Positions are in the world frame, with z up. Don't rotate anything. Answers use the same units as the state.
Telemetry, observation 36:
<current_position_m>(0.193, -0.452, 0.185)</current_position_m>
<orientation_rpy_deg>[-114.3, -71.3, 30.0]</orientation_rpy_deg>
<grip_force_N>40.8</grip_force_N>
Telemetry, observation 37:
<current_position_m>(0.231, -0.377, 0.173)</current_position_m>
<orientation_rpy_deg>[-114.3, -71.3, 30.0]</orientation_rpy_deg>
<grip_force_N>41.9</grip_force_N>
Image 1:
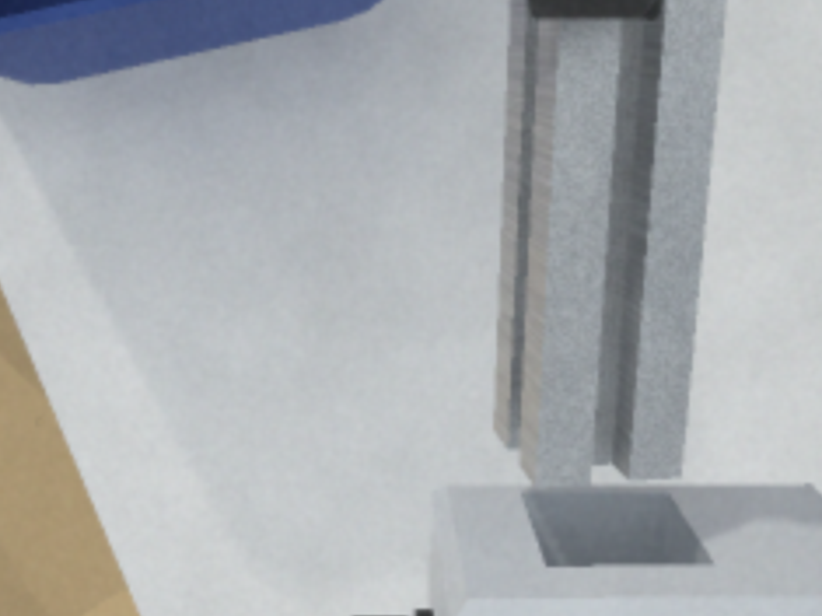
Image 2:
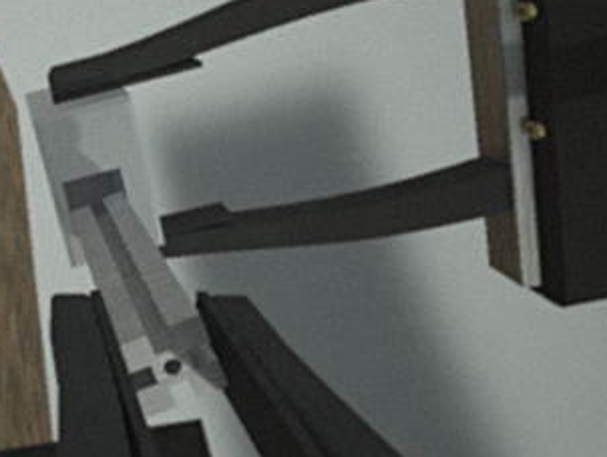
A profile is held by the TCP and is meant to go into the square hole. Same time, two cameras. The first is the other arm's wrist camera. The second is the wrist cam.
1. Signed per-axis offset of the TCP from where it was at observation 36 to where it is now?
(0.038, 0.075, -0.012)
